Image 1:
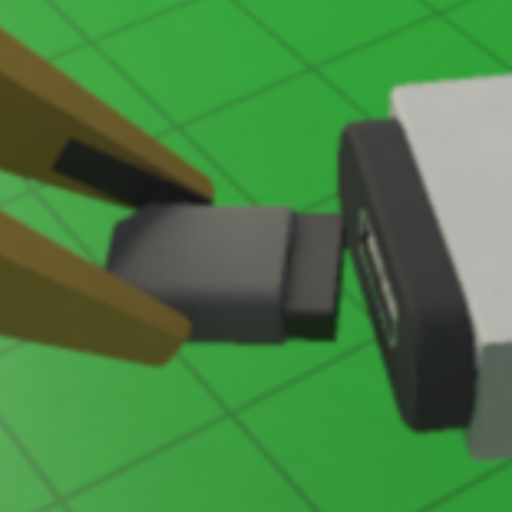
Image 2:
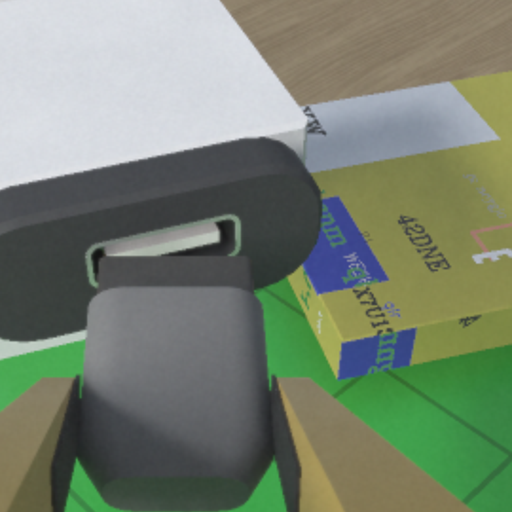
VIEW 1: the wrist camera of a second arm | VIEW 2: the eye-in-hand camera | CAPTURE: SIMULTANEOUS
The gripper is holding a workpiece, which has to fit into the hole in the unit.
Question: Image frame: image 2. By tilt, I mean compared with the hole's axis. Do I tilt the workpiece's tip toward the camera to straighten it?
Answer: No.

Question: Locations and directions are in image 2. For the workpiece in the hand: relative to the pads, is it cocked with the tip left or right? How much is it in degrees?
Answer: 0 deg

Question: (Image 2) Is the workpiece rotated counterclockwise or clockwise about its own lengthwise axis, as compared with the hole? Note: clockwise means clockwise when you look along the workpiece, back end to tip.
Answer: clockwise

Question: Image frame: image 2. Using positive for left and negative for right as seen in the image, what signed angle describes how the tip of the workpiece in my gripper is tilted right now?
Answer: -18°

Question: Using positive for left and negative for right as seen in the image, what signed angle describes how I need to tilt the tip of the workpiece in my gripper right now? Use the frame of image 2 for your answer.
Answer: 18°

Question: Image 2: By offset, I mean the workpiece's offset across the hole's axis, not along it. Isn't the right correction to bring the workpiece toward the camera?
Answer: No
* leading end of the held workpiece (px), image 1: [340, 276]
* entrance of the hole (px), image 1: [377, 276]
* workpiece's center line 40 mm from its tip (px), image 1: [114, 270]
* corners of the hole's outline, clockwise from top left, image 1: [362, 210], [395, 312], [392, 346], [360, 243]
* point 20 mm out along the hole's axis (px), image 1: [263, 288]
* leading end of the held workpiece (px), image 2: [175, 271]
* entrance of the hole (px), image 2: [165, 251]
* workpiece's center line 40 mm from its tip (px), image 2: [175, 490]
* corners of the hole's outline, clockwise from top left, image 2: [89, 249], [235, 217], [235, 253], [95, 285]
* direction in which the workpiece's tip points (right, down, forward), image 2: [0.00, -0.77, 0.64]
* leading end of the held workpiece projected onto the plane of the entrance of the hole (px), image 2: [164, 246]
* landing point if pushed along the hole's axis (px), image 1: [377, 272]
